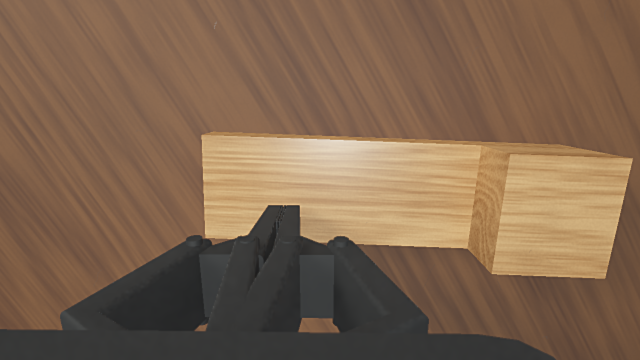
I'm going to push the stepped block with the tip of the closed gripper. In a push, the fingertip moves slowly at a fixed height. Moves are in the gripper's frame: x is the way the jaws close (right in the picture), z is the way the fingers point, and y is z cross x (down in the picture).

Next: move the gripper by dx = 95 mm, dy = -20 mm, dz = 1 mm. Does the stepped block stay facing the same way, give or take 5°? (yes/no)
yes

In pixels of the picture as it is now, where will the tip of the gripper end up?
[529, 179]

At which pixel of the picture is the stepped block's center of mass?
[425, 195]

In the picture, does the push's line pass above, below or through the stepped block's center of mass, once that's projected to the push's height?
Through it
